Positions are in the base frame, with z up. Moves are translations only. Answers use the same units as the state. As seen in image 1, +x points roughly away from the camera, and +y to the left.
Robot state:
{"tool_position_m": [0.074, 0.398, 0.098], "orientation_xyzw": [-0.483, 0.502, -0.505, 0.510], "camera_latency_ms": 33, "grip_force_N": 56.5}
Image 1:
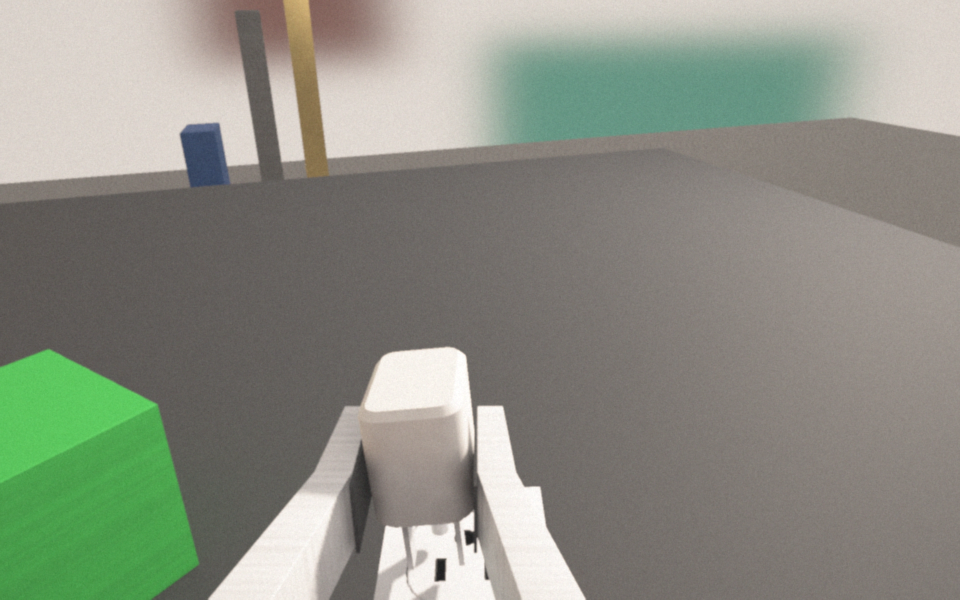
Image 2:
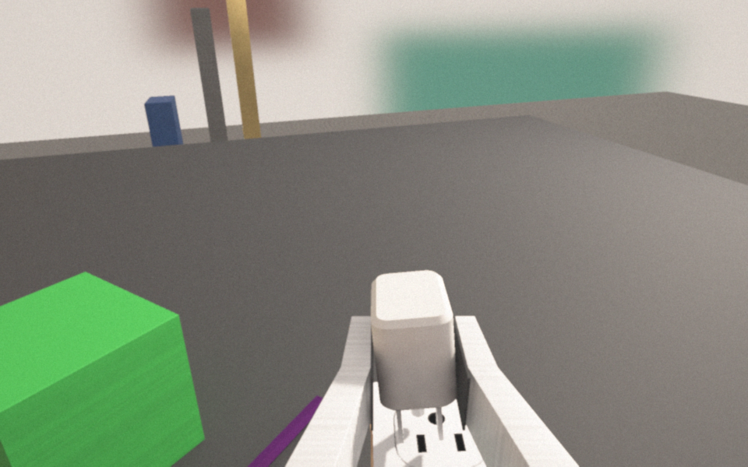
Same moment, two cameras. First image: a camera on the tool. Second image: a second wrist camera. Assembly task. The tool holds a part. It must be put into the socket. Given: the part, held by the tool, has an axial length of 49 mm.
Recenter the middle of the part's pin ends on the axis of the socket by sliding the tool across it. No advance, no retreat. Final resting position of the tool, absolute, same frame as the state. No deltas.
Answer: [0.075, 0.391, 0.098]
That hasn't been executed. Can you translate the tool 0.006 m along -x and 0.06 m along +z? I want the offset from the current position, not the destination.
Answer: [-0.006, 0.000, 0.060]
